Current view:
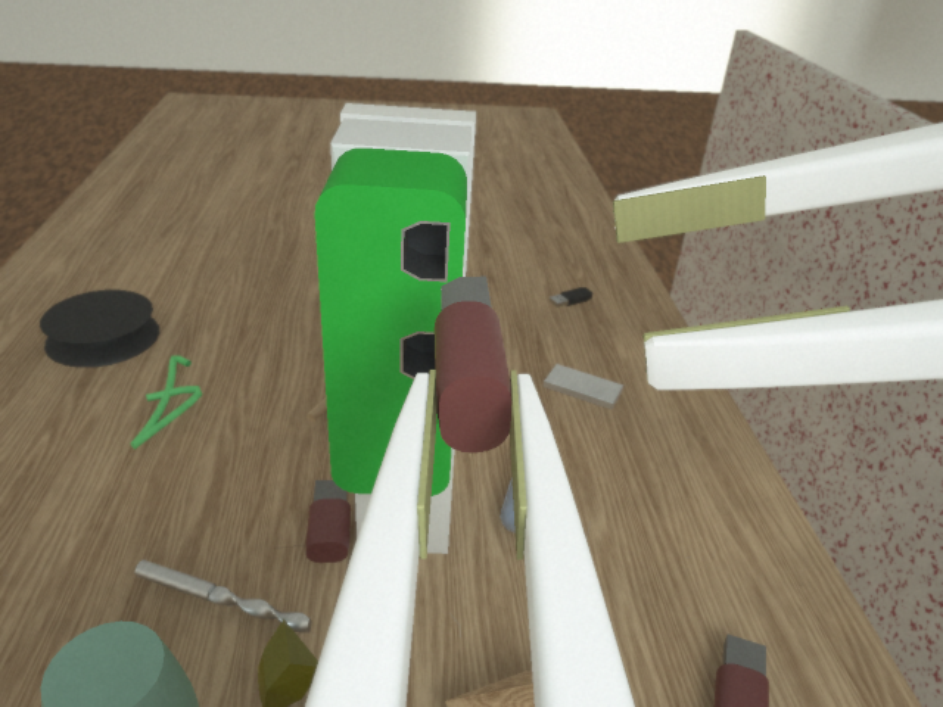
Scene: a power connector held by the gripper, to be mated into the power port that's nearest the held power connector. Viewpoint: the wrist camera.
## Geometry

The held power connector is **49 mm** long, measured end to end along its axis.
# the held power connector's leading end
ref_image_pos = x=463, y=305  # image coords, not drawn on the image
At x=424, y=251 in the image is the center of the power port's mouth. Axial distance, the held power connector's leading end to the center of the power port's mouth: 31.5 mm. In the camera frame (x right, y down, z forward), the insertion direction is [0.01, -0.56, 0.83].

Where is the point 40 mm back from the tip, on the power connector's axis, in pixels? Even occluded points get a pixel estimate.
x=472, y=391
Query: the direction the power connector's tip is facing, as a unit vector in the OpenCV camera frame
[-0.06, -0.57, 0.82]
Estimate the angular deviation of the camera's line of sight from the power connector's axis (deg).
31°
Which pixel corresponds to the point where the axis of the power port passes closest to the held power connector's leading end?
x=417, y=301
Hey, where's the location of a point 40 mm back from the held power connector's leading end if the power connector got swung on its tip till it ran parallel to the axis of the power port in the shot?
x=460, y=391
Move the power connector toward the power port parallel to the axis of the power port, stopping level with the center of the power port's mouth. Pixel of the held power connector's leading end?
x=465, y=254
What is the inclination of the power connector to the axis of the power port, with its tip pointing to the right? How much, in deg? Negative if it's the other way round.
-4
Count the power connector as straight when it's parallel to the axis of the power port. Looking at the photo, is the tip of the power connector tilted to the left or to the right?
To the left.
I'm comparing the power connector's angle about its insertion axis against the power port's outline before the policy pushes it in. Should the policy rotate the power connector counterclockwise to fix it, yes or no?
No.
